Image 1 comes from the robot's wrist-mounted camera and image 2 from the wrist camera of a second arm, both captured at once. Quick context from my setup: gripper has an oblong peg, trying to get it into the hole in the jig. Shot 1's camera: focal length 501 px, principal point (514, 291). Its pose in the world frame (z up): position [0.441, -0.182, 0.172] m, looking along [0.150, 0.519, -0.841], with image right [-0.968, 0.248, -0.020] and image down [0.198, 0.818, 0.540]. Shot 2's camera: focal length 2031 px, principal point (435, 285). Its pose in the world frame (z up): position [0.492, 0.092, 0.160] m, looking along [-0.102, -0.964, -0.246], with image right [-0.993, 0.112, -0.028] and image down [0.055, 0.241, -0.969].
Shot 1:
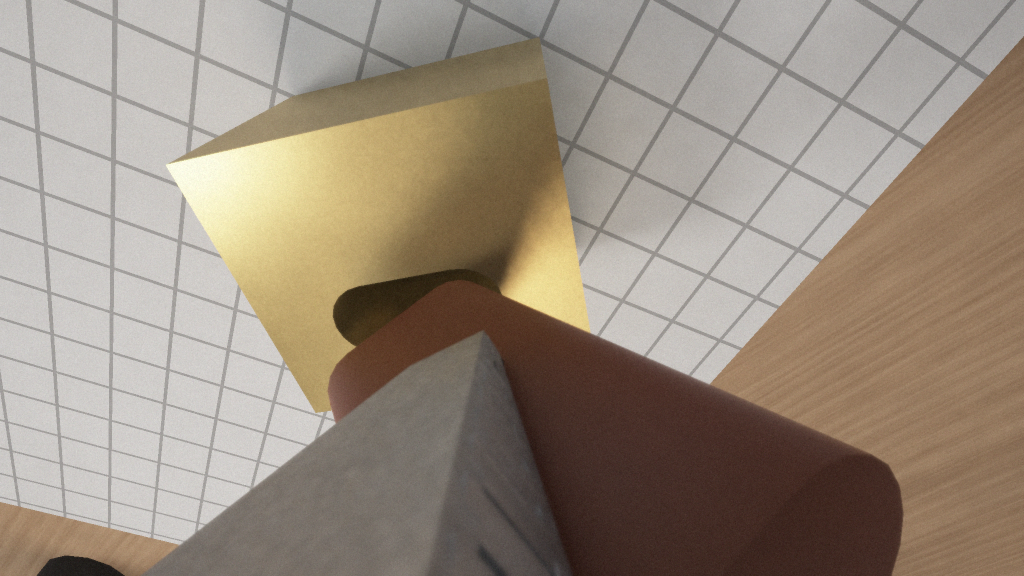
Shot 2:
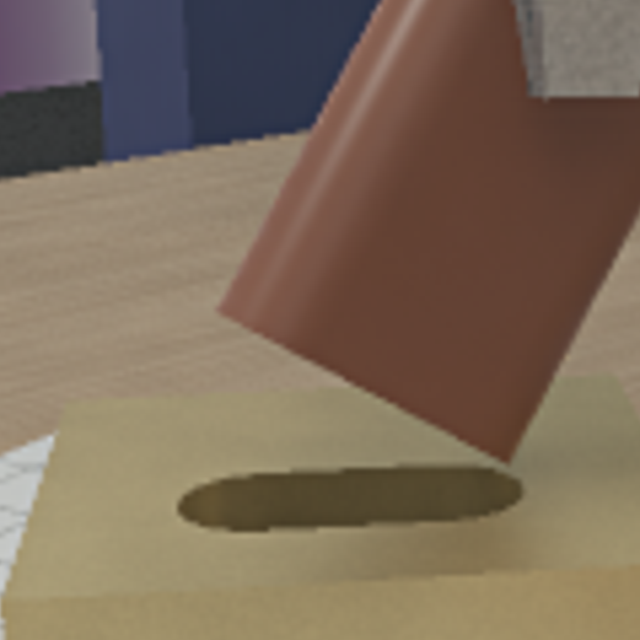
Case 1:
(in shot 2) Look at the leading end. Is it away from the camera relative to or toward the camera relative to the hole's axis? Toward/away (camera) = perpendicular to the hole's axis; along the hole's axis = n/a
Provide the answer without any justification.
toward
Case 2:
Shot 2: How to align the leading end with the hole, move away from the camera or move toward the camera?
away
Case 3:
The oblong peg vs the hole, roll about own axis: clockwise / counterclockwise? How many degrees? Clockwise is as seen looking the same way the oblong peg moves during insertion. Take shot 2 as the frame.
15.6° counterclockwise
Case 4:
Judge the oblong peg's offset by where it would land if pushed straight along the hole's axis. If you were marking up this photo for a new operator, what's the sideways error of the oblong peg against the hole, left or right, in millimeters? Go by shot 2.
Right, 2.0 mm
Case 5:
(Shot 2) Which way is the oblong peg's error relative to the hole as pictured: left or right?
Right
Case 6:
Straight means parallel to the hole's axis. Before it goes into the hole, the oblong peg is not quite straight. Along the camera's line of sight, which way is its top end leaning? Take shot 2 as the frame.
Away from the camera
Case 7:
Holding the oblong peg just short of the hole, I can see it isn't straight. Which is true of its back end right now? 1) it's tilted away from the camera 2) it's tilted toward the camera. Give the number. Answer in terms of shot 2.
1
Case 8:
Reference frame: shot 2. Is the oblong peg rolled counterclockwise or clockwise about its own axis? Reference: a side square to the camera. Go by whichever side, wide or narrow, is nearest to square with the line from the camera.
counterclockwise
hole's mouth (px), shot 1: (418, 313)
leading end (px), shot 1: (417, 353)
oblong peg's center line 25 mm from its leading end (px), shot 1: (458, 397)
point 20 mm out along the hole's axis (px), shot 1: (398, 374)
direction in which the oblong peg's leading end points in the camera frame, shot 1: [-0.43, -0.17, 0.89]
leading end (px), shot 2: (365, 390)
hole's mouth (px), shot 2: (351, 496)
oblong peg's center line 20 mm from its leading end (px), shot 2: (448, 231)
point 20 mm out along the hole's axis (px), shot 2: (344, 325)
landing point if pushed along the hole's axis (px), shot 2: (369, 499)
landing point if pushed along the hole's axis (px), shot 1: (428, 316)
